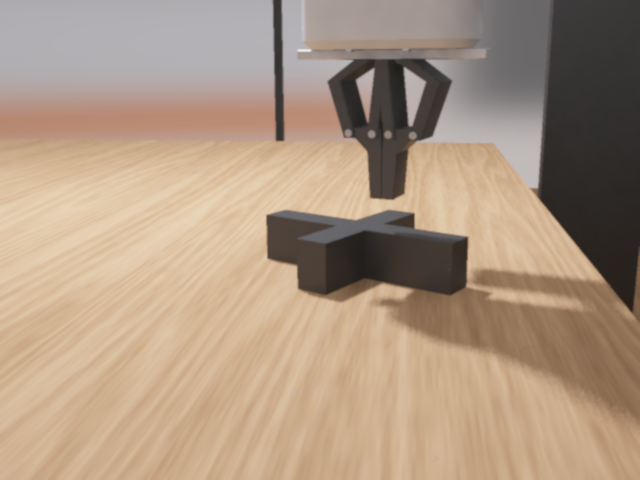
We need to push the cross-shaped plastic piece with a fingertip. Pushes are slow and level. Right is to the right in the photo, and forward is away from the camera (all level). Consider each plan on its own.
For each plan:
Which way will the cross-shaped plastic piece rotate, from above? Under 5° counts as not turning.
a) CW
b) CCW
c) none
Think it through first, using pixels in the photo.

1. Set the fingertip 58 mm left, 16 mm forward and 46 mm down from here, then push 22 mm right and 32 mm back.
Center of mass: [360, 248]
Path: [296, 261] to [330, 275]
Looking along the push, its line passes 40 mm right of the center of mass.
Pushing on the right turns it counterclockwise.
Answer: b

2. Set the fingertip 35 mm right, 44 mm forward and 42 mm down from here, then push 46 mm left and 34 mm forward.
Center of mass: [360, 248]
Path: [431, 243] to [362, 232]
Looking along the push, its line passes 45 mm right of the center of mass.
Pushing on the right turns it counterclockwise.
Answer: b
